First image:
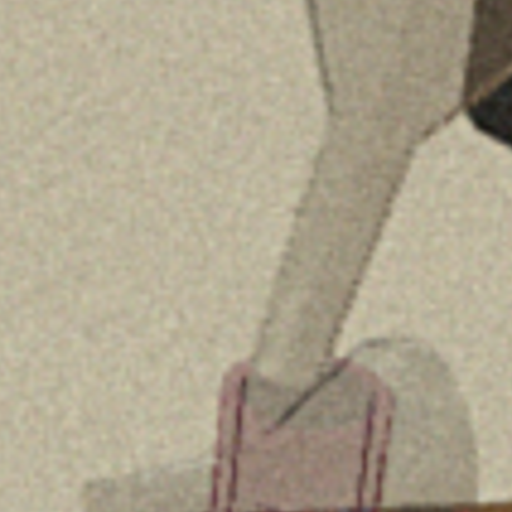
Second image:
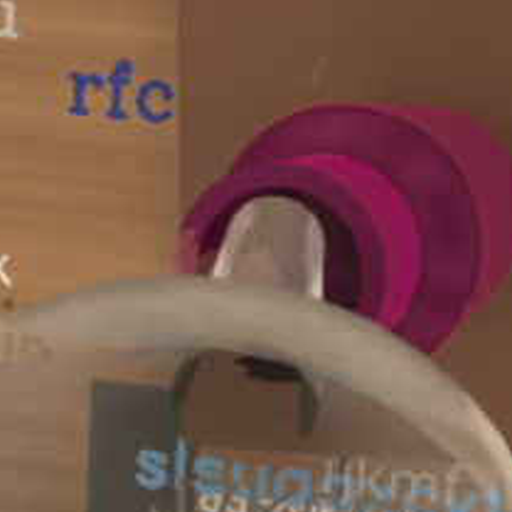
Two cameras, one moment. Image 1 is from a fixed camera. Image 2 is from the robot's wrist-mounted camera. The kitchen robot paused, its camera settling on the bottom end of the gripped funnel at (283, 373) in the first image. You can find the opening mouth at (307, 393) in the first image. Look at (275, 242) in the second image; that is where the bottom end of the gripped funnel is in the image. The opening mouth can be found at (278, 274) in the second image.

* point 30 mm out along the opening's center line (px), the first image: (327, 224)
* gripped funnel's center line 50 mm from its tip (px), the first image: (393, 73)
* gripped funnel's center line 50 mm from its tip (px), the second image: (236, 444)
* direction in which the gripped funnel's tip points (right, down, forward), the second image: [0.00, -0.57, 0.82]
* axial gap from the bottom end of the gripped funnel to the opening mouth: 3.8 mm
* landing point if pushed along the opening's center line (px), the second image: (282, 240)
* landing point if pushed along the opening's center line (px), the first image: (280, 393)

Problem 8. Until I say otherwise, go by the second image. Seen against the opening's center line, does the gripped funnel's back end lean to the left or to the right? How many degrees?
right, 8°

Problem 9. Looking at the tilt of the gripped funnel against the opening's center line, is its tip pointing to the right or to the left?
left

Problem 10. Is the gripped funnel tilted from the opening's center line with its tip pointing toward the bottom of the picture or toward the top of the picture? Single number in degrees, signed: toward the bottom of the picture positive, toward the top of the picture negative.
-18

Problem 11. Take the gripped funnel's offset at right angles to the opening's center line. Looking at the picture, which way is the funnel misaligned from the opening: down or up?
Up

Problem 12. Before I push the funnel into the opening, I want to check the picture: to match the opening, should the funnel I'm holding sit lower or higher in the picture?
lower

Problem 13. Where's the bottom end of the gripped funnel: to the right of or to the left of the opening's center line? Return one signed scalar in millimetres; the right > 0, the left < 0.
0.6

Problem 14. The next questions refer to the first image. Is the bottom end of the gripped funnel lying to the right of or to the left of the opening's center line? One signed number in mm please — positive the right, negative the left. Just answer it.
-4.2

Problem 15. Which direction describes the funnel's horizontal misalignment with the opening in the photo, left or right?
Left
